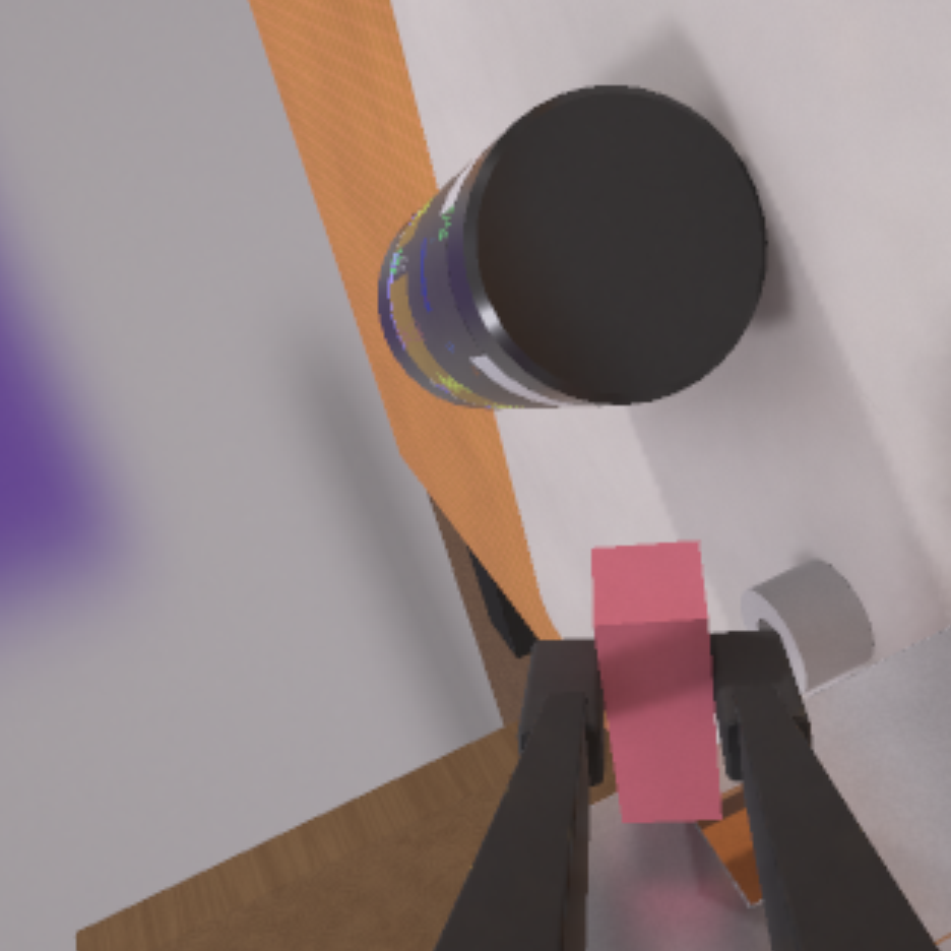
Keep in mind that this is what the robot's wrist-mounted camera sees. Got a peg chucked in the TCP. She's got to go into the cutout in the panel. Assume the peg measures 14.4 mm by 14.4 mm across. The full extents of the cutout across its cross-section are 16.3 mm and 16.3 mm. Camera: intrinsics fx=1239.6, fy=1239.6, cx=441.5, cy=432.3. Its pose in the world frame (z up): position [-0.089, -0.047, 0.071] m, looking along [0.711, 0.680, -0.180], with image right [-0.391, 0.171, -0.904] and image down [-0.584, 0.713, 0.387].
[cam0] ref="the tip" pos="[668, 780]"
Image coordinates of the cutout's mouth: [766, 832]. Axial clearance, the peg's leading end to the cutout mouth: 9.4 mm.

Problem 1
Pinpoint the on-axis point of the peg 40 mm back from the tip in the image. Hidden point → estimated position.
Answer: [648, 593]
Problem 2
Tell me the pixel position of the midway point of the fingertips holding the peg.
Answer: [656, 660]
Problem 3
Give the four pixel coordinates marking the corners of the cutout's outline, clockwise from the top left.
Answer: [691, 813], [781, 767], [845, 853], [751, 903]
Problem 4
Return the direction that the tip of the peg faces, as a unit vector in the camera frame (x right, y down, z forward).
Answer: [0.17, 0.78, 0.59]
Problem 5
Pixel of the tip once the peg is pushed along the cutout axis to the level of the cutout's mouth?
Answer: [671, 811]
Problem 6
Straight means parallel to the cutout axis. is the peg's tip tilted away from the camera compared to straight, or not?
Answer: no
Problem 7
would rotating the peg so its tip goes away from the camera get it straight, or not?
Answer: yes
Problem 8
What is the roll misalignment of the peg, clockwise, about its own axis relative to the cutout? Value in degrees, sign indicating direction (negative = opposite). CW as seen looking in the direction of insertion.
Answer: 27
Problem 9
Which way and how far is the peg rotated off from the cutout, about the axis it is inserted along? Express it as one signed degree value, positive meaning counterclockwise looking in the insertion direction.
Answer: -27°
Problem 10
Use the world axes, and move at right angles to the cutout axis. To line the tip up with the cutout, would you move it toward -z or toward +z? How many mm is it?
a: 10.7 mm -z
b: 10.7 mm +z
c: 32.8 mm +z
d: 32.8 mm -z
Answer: a
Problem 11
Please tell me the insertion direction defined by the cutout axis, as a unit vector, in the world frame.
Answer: [0.00, 1.00, 0.00]
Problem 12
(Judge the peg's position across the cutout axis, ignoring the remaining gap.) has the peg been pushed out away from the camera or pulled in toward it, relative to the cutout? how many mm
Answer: pushed out away from the camera, 3.1 mm
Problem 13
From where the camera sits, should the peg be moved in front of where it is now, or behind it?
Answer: in front
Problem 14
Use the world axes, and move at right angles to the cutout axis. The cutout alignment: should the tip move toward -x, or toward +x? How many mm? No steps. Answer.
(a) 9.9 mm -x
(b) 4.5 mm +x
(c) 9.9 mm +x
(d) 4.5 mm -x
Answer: a
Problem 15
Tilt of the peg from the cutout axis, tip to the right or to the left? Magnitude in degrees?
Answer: right, 1°
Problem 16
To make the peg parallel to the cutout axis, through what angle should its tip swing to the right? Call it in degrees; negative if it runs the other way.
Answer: -1
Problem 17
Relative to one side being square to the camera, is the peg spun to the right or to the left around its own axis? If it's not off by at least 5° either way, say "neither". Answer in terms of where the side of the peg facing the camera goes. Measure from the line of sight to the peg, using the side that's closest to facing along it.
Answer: neither
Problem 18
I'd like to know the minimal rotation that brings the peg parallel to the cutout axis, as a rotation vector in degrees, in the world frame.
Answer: [-2, 0, -6]
